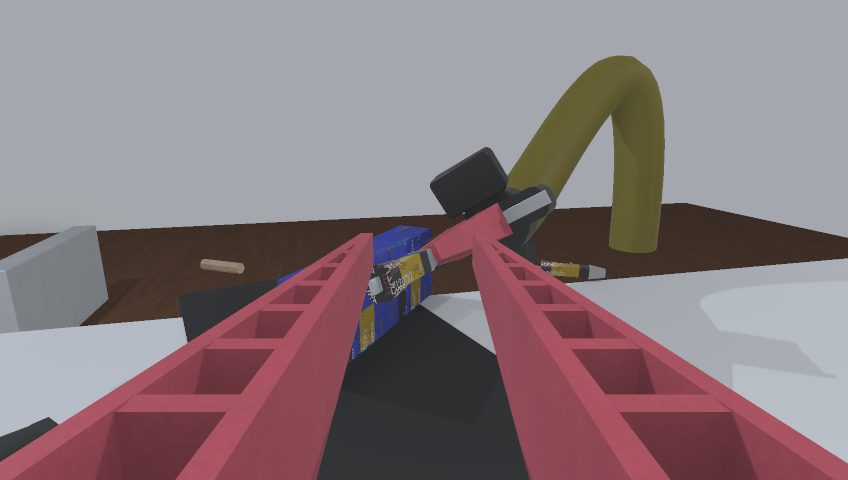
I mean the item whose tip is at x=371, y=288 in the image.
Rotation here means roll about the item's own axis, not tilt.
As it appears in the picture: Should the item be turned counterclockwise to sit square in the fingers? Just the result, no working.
yes
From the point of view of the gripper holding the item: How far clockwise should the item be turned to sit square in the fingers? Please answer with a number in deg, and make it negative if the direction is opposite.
13
